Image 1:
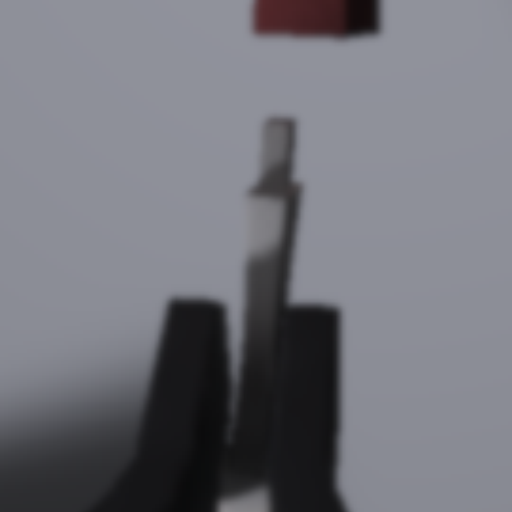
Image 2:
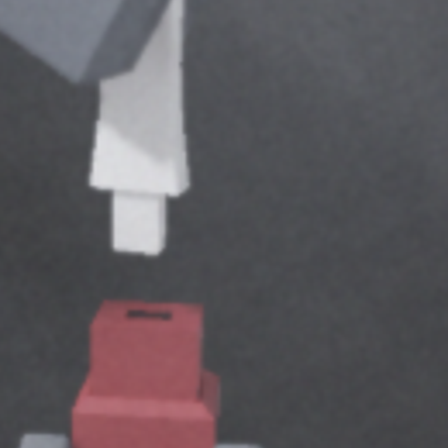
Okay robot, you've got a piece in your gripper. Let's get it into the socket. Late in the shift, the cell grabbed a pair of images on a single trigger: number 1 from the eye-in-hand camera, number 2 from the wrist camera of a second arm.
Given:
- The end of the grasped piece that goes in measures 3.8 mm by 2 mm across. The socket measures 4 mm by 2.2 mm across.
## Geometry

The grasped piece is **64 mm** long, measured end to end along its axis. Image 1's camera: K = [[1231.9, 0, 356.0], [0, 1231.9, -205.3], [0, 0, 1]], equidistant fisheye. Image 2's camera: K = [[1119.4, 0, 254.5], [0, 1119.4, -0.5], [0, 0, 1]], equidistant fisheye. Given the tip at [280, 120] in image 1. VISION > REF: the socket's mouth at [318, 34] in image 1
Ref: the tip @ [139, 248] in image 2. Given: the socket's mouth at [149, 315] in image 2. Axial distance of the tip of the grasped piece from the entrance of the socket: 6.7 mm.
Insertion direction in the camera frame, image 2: [-0.03, 1.00, 0.03]

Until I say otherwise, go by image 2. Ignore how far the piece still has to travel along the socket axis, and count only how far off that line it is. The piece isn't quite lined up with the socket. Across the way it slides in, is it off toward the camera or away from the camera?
toward

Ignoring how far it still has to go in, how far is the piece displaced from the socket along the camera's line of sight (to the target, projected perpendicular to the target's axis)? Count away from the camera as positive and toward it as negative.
-2.6 mm
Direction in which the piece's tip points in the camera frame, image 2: [-0.03, 1.00, 0.09]

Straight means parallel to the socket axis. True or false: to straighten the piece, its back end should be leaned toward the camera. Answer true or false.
false
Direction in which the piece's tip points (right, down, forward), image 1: [0.08, -0.99, 0.13]
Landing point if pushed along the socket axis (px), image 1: [282, 33]
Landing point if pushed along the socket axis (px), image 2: [138, 324]
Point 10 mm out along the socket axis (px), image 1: [315, 163]
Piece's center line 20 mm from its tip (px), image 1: [262, 363]
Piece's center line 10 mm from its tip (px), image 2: [140, 131]

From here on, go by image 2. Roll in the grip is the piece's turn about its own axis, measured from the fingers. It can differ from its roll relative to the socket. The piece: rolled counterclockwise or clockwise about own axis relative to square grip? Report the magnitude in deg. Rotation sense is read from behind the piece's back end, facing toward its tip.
6° counterclockwise

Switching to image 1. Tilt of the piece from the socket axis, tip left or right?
Right

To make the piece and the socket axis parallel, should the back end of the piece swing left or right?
Right

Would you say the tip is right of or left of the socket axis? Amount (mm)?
2.8 mm left
